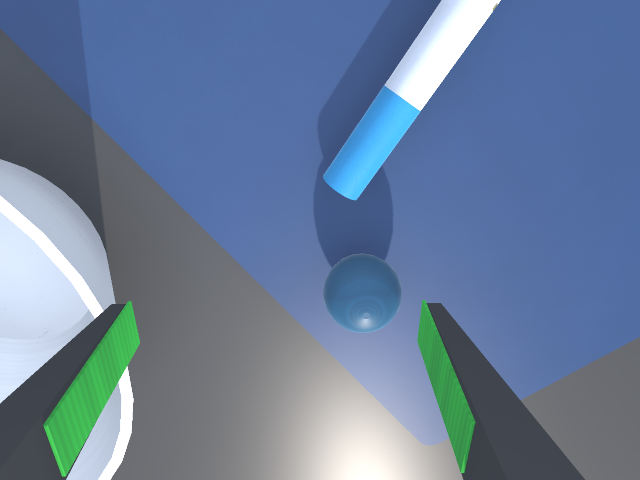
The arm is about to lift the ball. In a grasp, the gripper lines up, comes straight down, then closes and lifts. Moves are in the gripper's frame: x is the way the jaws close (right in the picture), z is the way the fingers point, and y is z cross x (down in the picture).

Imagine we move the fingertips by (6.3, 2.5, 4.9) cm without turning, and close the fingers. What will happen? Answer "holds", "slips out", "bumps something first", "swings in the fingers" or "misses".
bumps something first

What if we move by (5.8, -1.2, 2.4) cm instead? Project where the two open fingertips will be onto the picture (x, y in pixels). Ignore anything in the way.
(343, 242) and (590, 242)

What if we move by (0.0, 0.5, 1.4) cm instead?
(155, 310) and (408, 309)

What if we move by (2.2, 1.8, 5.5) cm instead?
(247, 277) and (439, 277)

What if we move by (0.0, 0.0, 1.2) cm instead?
(150, 298) and (410, 297)
